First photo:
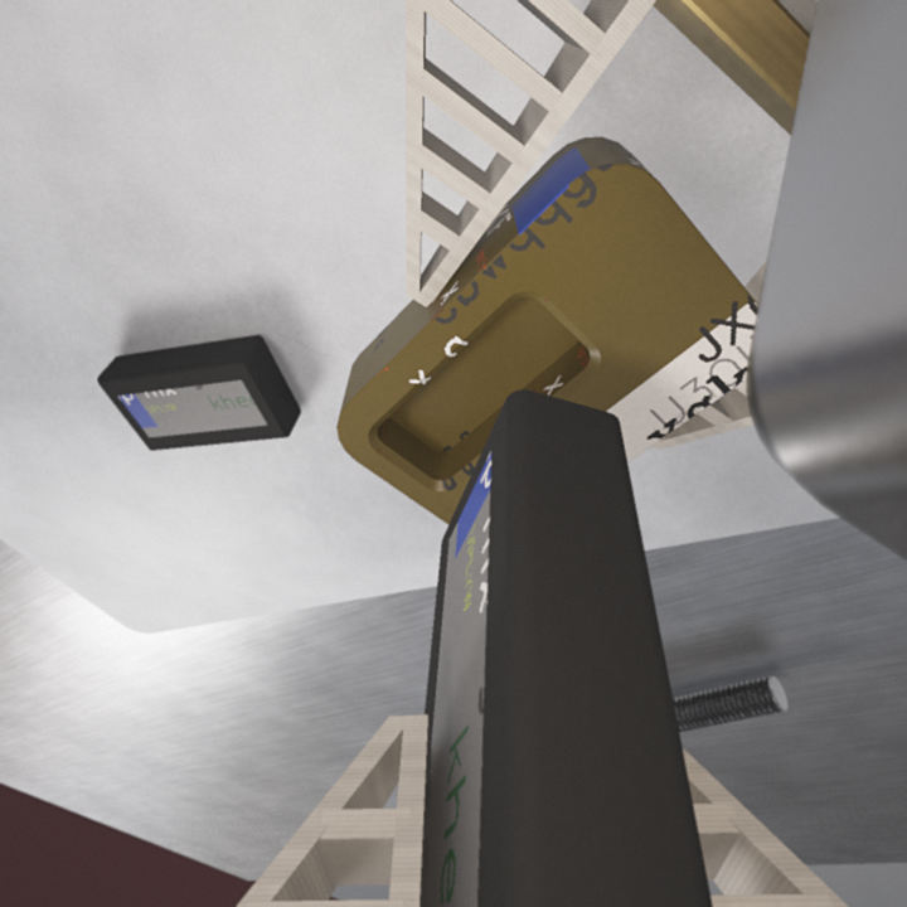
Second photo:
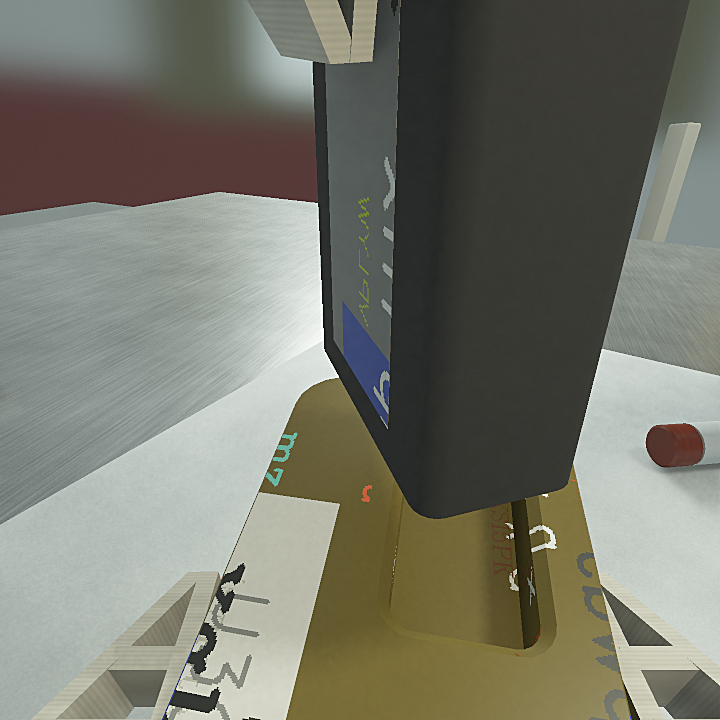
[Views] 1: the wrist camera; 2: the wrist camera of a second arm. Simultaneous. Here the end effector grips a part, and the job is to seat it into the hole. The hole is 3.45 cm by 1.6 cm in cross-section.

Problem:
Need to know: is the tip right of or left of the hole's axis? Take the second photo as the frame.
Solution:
Left
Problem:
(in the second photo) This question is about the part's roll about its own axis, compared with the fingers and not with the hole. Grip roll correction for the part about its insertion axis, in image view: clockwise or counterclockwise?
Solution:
counterclockwise
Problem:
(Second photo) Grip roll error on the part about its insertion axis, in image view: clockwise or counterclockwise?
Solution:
clockwise
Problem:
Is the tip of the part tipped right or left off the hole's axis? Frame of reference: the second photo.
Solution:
Right
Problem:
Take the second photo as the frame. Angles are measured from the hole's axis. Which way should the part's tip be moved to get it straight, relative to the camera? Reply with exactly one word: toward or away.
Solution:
away
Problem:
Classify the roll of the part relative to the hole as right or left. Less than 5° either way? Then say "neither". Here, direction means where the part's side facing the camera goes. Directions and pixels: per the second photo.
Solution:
Right
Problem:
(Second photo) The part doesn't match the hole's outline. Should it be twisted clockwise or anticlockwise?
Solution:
clockwise
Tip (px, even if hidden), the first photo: (521, 484)
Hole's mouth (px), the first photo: (479, 402)
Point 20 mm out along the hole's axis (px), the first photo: (484, 485)
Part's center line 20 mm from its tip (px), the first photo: (523, 608)
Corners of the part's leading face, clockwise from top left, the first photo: (517, 388), (614, 415), (524, 559), (446, 540)
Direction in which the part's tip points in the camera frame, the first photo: [0.06, -0.69, 0.72]
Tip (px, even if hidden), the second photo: (421, 406)
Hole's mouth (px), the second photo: (465, 497)
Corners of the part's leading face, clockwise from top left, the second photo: (330, 352), (418, 339), (560, 488), (425, 521)
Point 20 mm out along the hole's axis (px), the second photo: (488, 373)
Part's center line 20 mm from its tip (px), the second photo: (433, 224)
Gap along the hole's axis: 15 mm
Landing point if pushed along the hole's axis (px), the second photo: (412, 496)
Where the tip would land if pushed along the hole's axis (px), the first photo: (513, 423)
